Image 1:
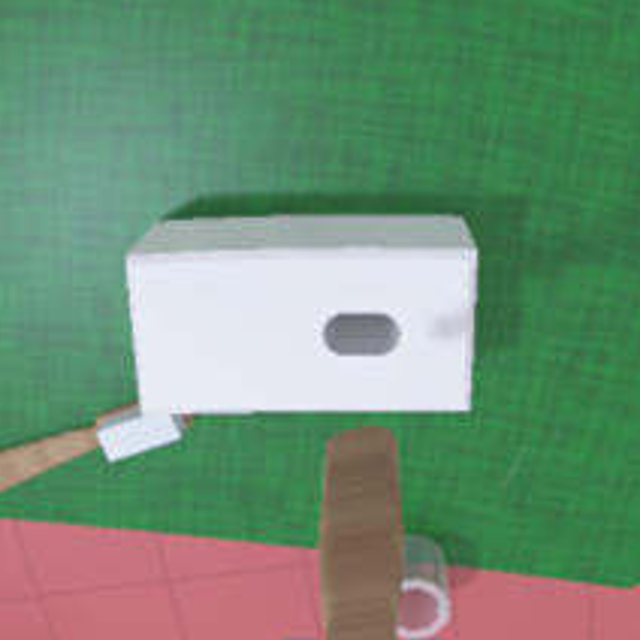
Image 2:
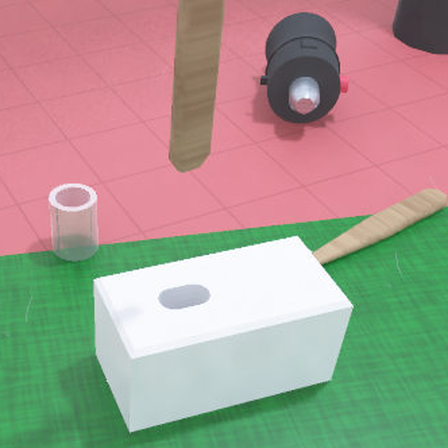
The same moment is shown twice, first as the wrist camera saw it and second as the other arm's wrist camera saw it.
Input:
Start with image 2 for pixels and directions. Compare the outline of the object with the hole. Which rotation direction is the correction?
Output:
Clockwise
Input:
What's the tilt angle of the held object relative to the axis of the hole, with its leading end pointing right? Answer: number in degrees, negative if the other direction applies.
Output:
0
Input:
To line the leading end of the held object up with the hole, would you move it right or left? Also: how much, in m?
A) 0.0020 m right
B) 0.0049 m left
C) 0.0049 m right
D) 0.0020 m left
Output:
A
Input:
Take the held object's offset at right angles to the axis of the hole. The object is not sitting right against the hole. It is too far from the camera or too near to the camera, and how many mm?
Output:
Too far from the camera, by 4.3 mm.
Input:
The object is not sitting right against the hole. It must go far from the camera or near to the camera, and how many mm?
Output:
Near to the camera, by 4.3 mm.
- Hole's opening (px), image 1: [361, 334]
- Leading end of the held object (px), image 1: [361, 436]
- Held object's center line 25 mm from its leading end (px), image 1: [361, 497]
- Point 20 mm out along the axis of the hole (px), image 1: [361, 364]
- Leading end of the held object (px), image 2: [188, 167]
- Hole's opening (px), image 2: [184, 296]
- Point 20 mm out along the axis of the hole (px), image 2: [188, 248]
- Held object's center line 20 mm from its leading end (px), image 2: [193, 103]
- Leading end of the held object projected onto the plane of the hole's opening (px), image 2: [179, 287]
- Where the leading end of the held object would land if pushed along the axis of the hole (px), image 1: [361, 353]
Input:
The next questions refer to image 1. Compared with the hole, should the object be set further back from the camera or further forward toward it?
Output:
Further forward
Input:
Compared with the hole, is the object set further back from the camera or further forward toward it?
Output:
Further back
